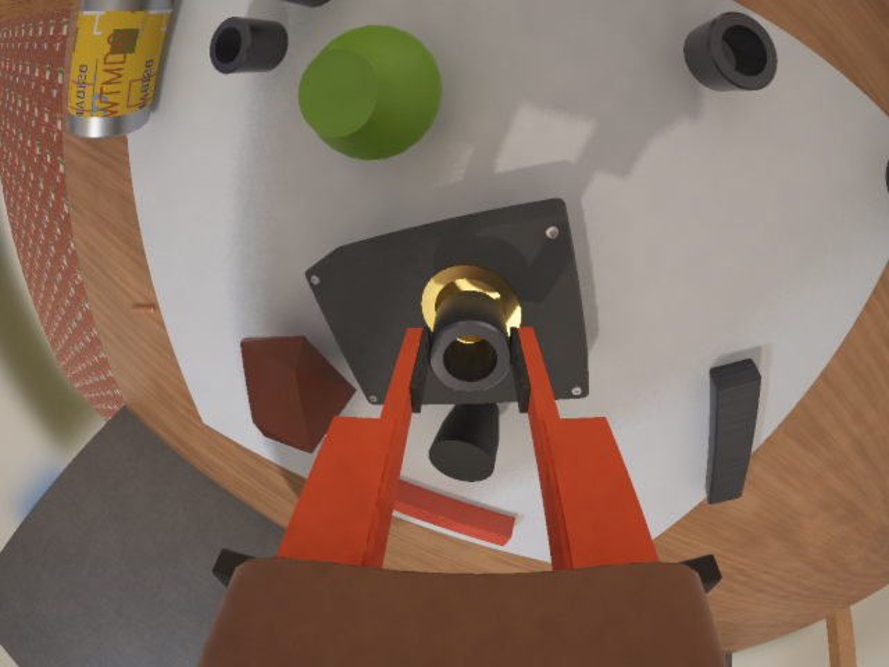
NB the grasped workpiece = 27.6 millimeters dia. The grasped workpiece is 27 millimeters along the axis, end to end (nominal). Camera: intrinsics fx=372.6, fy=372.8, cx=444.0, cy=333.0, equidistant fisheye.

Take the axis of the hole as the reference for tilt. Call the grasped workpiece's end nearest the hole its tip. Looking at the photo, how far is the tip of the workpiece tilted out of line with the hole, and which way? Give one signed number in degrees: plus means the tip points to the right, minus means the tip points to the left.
-10.2°

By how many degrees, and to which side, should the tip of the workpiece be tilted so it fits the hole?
10.2° to the right

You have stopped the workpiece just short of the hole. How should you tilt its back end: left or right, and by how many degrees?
Left, 10.2°

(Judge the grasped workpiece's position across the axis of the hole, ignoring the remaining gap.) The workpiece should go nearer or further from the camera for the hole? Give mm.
Nearer, 1 mm.

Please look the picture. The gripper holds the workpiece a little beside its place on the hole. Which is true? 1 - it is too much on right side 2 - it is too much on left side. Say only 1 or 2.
1

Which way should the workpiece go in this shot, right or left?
It should go left.

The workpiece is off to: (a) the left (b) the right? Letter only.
b

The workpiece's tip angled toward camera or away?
away
